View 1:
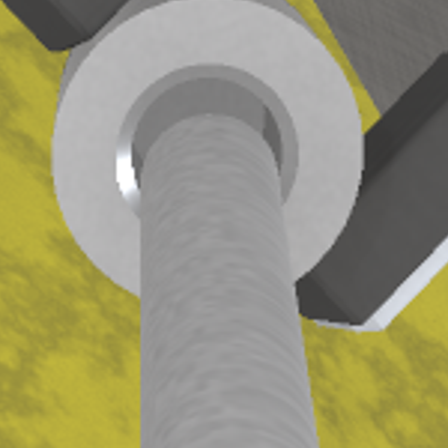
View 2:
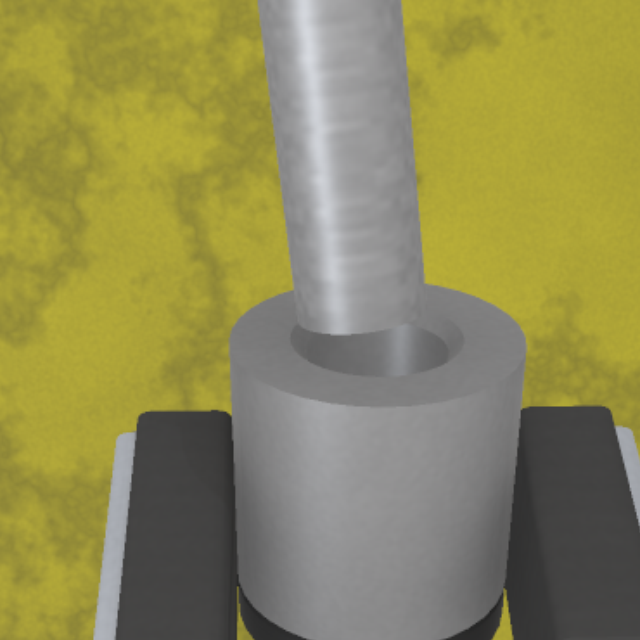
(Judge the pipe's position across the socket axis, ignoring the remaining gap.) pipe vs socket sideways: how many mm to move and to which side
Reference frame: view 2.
1 mm, right
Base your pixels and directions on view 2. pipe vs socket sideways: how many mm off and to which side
1 mm, left
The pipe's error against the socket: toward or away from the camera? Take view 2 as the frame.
Away
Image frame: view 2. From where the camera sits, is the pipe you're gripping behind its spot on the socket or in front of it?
Behind
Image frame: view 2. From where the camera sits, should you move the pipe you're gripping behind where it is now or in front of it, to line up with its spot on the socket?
In front
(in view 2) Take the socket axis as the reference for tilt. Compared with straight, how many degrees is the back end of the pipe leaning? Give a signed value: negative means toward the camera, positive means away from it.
+7°
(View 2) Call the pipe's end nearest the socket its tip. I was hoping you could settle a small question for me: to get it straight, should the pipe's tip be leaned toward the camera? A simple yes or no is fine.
No
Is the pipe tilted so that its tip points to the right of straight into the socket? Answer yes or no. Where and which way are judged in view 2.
yes
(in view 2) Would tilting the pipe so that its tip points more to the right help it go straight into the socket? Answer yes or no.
no
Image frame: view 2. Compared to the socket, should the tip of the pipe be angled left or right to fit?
Left.
